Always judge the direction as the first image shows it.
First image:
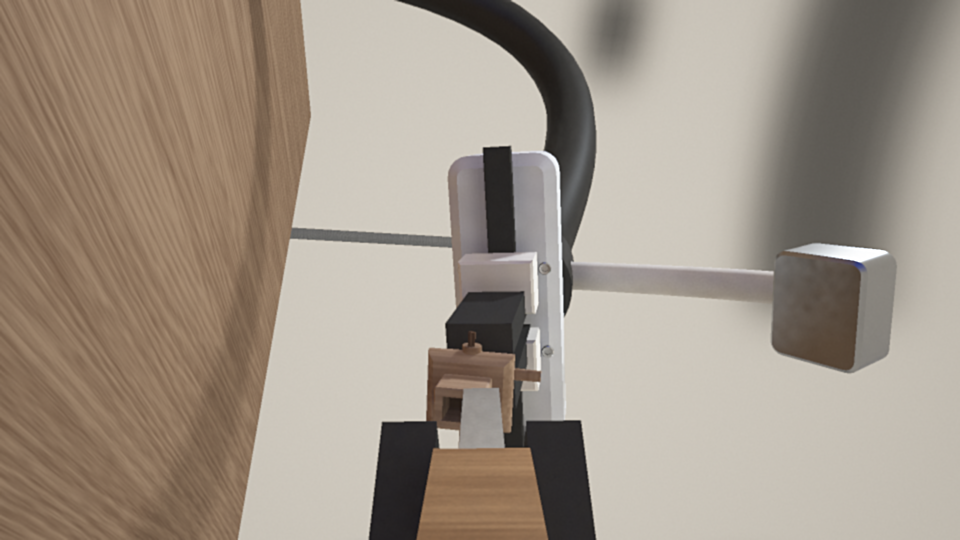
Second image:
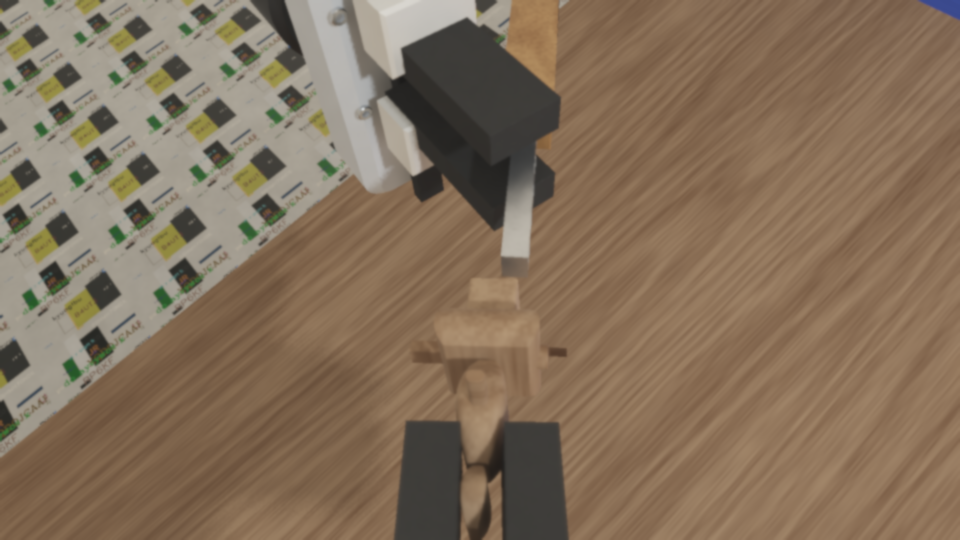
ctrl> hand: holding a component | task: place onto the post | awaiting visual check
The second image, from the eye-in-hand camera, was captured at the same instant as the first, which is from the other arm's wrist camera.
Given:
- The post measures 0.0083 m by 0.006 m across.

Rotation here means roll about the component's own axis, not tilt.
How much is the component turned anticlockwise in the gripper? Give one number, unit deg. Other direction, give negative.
-5

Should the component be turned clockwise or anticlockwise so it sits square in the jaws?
anticlockwise
